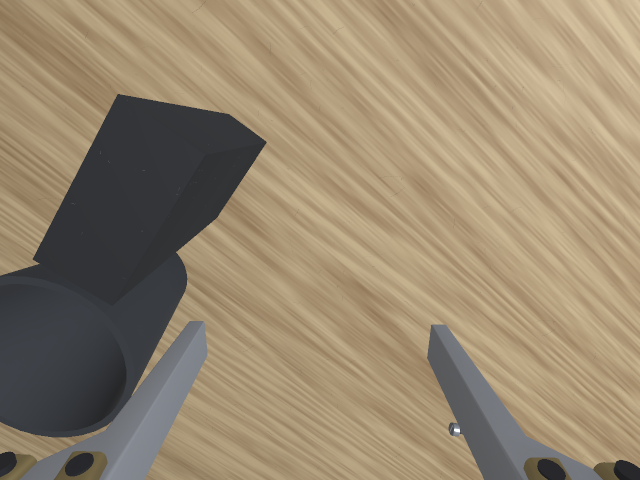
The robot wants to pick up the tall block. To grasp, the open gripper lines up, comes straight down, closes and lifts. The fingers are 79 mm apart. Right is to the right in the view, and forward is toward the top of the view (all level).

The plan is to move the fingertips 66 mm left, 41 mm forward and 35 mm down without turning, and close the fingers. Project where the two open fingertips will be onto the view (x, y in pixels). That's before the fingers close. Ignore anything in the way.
[63, 205] and [253, 207]

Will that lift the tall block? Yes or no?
Yes

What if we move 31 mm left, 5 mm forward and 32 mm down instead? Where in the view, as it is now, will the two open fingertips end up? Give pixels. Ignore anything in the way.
[156, 287] and [337, 289]

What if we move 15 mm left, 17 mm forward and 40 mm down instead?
[197, 254] and [373, 257]

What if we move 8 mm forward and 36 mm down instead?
[229, 276] and [406, 279]

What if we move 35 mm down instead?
[230, 294] and [406, 297]
